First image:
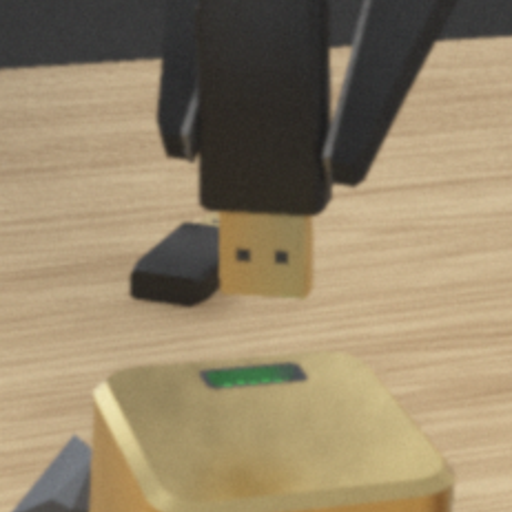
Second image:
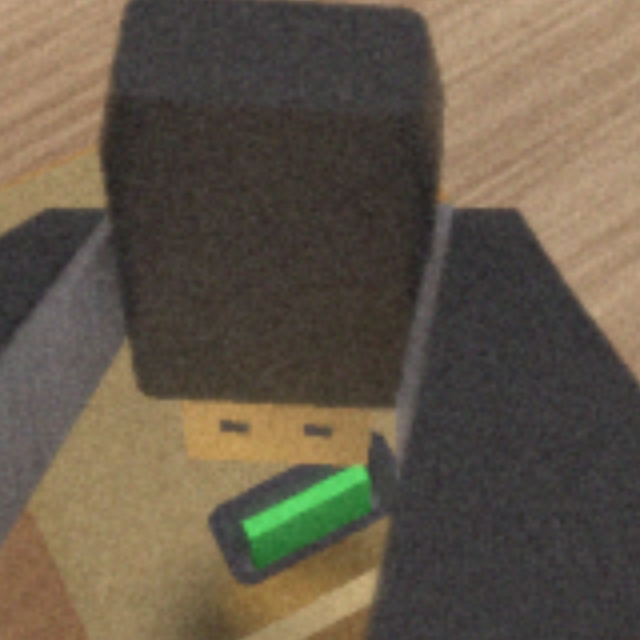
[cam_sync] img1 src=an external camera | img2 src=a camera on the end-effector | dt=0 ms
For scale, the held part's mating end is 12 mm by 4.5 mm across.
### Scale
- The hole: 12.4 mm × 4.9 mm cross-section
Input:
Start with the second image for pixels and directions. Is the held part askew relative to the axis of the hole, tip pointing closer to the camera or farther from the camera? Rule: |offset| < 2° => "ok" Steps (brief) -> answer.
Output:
Tip at [280, 432]
30 mm back along its center line: [276, 208]
If it were straight, that would be at [242, 218]
The difference has a component of 4.5 px farther from the camera
At about 15.93 px/mm, that's 4.5 / 15.93 = 0.3 mm
Its back end leans asin(0.3 / 30) = 1° that way, so its tip points closer to the camera
Answer: ok
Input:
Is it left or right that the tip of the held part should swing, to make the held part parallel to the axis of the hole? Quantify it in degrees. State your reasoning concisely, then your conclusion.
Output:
Tip at [280, 432]
30 mm back along its center line: [276, 208]
If it were straight, that would be at [242, 218]
The difference has a component of 35.8 px right
At about 18.53 px/mm, that's 35.8 / 18.53 = 1.9 mm
Its back end leans asin(1.9 / 30) = 4° that way, so its tip points left
Answer: 4° right
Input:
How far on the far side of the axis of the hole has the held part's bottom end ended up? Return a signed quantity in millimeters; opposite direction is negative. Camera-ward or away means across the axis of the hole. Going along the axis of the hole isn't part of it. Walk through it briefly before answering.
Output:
The second image: tip at [280, 432], hole at [311, 506]
The first image: tip at [267, 290], hole at [253, 375]
Let g be the gap along the axis, d the offset away from the second image's camera, and s the offset to the right in the second image
s ≈ -1.2 mm
In the second image it looks 5.2 mm out along the axis: 0.36 g + 0.93 d + 0.01 s = 5.2
In the first image it looks 11.1 mm out along the axis: 0.92 g - 0.38 d = 11.1
Solving: g = 12.4 mm, d = 0.8 mm
Answer: 0.8
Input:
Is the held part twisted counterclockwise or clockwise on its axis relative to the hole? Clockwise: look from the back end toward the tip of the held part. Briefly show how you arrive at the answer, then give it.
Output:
Across its tip, its midline runs from [190, 428] to [369, 436]
Matched to the hole, that would run from [198, 471] to [359, 395]
So it's rolled about 30° clockwise
Answer: clockwise
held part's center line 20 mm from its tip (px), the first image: [264, 148]
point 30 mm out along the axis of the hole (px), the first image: [264, 162]
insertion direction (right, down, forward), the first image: [-0.06, 0.99, 0.12]
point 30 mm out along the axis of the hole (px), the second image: [282, 326]
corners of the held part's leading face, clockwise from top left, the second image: [194, 397], [371, 406], [367, 468], [187, 459]
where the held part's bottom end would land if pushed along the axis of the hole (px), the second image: [292, 498]
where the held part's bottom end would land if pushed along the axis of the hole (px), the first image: [262, 378]
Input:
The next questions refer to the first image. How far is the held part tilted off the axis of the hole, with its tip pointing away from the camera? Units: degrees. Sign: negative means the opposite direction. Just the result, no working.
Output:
1
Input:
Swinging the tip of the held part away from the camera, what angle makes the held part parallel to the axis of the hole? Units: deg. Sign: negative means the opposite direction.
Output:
-1
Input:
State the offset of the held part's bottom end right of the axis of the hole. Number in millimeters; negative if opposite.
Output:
1.2
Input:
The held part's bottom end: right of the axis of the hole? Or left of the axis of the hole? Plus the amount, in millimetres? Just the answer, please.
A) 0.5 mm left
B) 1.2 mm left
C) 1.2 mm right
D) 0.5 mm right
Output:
C
